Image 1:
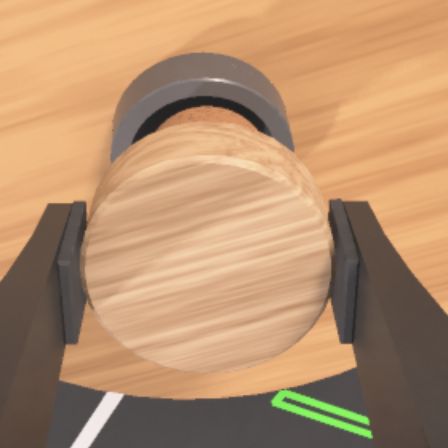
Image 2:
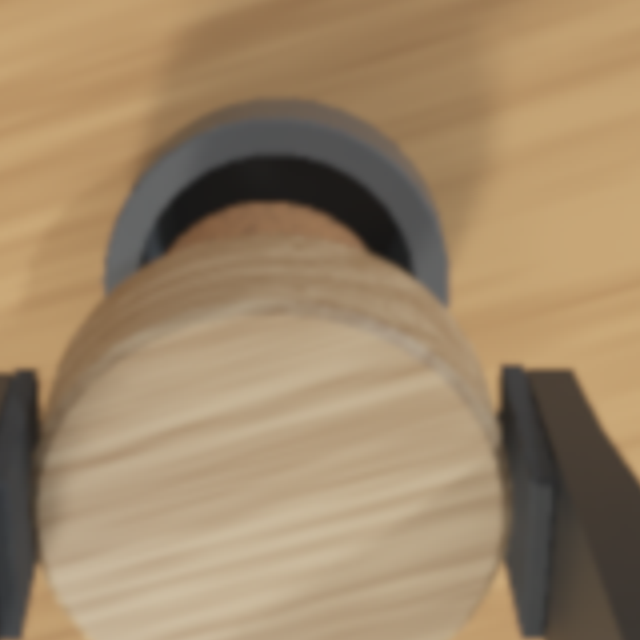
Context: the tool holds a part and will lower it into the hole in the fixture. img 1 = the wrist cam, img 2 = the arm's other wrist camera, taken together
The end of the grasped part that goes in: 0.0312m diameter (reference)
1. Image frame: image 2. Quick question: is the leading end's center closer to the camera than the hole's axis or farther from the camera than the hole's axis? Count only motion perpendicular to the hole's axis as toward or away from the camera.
Farther

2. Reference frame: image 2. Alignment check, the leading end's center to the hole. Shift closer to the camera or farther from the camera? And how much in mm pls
1 mm closer

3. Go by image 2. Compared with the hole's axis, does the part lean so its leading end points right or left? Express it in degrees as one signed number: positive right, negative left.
-3.5

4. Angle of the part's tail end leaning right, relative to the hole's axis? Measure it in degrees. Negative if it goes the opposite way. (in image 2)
+3.5

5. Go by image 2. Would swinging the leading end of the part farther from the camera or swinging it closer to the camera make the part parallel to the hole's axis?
Farther

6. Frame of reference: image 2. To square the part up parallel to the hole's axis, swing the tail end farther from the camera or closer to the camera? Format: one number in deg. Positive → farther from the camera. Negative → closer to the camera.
-7.8

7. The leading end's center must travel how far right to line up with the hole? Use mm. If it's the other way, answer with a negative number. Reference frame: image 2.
+1

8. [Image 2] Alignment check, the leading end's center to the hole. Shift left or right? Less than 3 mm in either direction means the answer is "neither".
neither
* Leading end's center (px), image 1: (206, 163)
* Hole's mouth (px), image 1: (202, 159)
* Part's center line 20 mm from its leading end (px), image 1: (207, 208)
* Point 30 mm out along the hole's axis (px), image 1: (209, 247)
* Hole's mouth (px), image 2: (275, 289)
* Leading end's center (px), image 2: (268, 310)
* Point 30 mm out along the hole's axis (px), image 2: (264, 380)
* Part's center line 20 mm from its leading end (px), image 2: (268, 396)
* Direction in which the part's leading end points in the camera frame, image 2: [0.01, -0.42, 0.91]
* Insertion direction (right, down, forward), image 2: [0.06, -0.29, 0.95]
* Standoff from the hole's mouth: 3 mm
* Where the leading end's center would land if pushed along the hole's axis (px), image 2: (269, 301)
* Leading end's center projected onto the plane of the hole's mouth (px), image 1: (206, 154)

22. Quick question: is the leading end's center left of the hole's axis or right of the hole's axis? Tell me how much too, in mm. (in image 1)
1 mm right

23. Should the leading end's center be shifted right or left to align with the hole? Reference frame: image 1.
Left
